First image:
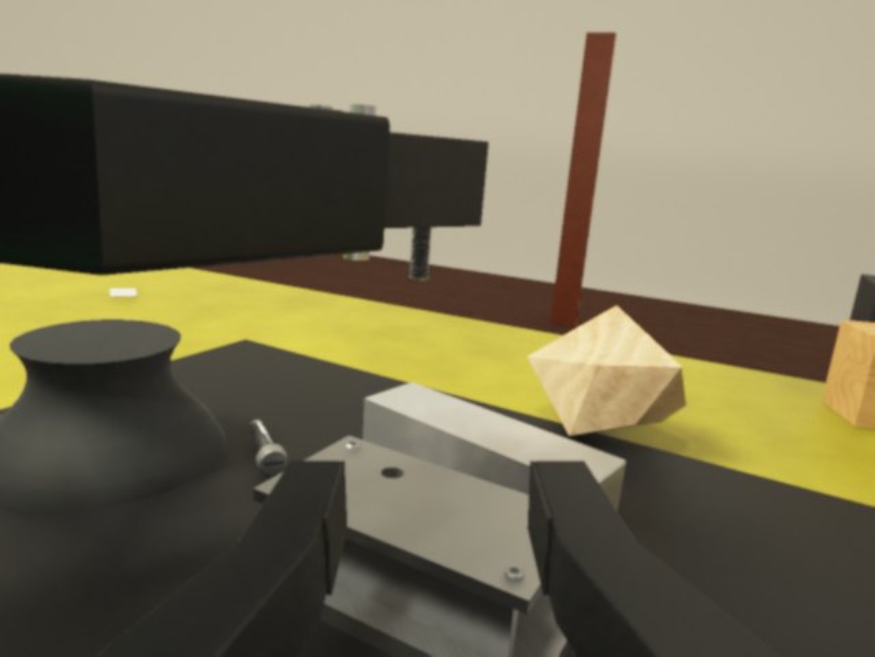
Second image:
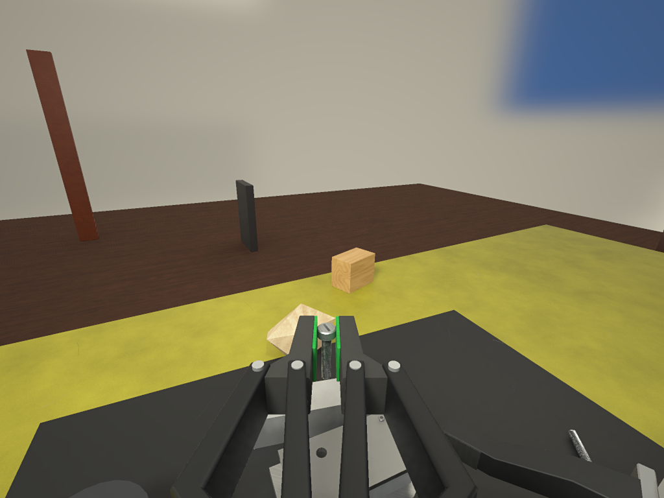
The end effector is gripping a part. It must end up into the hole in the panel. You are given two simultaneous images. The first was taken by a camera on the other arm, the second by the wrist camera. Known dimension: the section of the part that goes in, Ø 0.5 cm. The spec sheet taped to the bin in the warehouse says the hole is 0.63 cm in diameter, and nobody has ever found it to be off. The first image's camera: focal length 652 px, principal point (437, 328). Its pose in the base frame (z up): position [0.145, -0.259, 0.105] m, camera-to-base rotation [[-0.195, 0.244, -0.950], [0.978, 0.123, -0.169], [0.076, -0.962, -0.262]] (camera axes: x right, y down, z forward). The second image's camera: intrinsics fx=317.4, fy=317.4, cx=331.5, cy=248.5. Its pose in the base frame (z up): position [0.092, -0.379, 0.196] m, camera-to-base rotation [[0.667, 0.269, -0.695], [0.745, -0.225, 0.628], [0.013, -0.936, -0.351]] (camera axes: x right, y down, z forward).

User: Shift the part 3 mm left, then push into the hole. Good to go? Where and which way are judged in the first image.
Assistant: Yes. It's already straight, so go ahead.
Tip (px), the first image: (418, 277)
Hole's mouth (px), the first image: (392, 472)
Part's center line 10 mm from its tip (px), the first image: (421, 236)
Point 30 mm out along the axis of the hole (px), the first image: (399, 364)
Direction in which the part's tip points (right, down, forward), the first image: [-0.07, 0.96, 0.26]
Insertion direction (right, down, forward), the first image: [-0.08, 0.96, 0.26]
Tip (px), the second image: (326, 376)
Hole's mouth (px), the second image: (321, 452)
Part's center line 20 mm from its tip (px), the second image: (326, 344)
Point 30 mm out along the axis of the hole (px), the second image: (321, 413)
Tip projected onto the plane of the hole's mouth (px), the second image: (325, 448)
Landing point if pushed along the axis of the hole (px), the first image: (405, 474)
